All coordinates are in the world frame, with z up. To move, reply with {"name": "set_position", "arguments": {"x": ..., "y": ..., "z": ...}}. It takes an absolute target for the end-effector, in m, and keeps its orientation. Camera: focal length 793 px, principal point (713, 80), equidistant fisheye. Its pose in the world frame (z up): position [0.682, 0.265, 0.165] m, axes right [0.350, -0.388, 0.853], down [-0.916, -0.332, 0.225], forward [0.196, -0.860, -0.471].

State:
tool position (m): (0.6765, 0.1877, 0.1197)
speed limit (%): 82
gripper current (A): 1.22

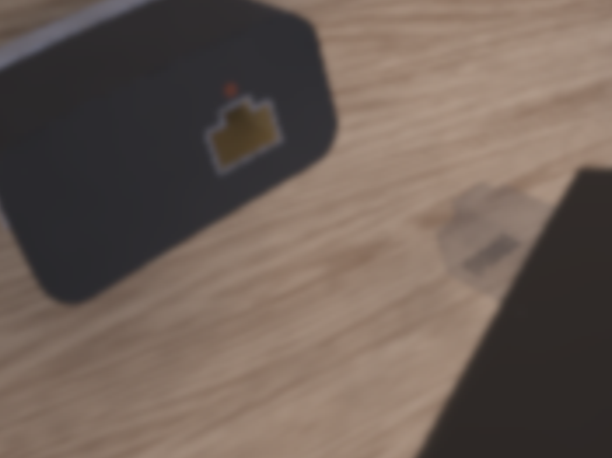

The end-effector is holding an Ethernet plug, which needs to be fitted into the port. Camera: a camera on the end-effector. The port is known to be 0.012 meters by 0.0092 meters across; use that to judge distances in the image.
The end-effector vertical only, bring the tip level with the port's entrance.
{"name": "set_position", "arguments": {"x": 0.6765, "y": 0.1877, "z": 0.0699}}
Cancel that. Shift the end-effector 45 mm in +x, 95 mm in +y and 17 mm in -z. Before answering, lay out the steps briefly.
Now at (0.6765, 0.1877, 0.1197)
Move by (0.0450, 0.0950, -0.0170)
x: 0.6765 + 0.0450 = 0.7215
y: 0.1877 + 0.0950 = 0.2827
z: 0.1197 - 0.0170 = 0.1027
=> {"name": "set_position", "arguments": {"x": 0.7215, "y": 0.2827, "z": 0.1027}}
